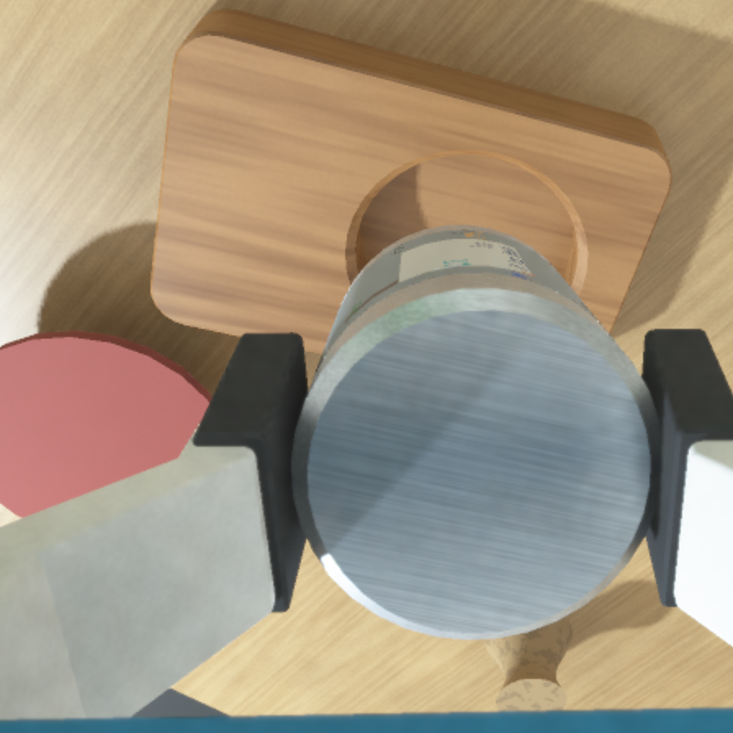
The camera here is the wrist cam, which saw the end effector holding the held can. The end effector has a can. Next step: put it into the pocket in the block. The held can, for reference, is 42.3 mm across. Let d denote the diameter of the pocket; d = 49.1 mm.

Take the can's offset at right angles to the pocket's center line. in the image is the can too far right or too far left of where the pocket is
too far left
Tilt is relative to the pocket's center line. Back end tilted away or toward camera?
toward
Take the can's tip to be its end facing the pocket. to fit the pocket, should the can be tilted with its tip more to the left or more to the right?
right
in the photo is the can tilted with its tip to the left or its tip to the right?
left
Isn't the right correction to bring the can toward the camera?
No
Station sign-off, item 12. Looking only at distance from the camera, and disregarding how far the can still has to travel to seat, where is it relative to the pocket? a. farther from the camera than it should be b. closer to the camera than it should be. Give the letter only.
b
